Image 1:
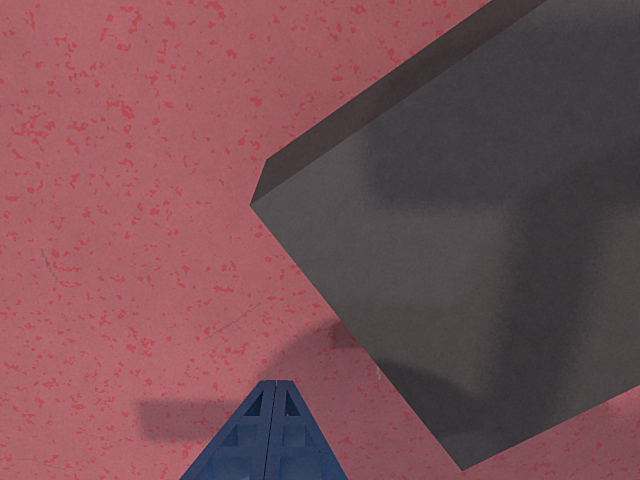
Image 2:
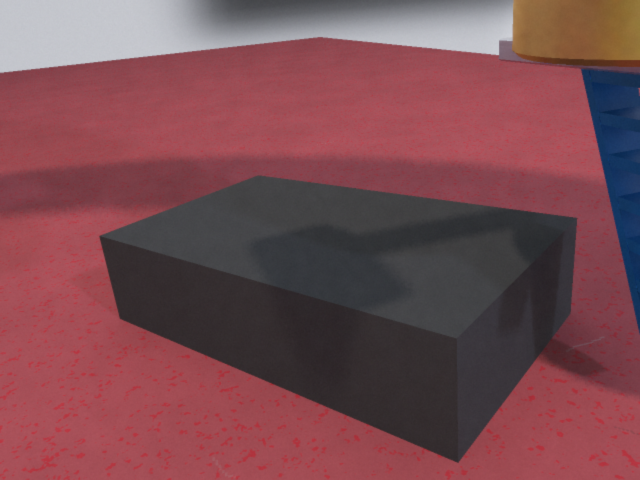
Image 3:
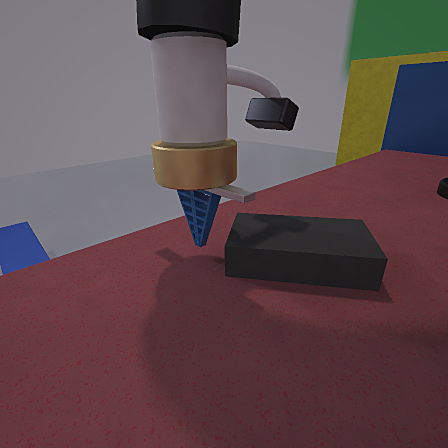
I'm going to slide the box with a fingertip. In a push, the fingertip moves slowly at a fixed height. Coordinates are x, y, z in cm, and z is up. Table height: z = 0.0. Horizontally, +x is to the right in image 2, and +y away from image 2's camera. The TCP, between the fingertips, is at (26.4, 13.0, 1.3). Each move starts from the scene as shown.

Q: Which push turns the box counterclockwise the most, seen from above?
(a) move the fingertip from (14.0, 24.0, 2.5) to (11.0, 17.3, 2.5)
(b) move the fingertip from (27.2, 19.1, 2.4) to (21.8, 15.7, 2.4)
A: (a)

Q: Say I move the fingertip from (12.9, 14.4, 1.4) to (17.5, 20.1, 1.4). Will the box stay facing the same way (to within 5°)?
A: No.

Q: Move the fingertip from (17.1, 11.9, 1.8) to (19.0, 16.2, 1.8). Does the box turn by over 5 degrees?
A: Yes

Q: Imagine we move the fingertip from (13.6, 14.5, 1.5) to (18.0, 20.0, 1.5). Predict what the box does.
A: It slides, and turns clockwise by about 35° (seen from above).

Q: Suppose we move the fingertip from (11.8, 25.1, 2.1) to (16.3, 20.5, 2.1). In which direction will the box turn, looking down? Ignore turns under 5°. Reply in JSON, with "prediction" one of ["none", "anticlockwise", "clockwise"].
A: {"prediction": "none"}

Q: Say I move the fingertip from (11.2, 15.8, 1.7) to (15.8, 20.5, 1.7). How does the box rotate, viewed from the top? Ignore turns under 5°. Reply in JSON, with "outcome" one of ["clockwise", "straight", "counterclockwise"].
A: {"outcome": "clockwise"}

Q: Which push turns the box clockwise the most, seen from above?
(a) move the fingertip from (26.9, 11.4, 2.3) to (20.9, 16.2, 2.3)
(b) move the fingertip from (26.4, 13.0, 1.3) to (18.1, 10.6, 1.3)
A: (b)

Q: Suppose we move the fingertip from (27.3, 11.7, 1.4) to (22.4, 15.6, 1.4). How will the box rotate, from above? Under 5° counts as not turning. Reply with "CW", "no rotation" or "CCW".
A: no rotation
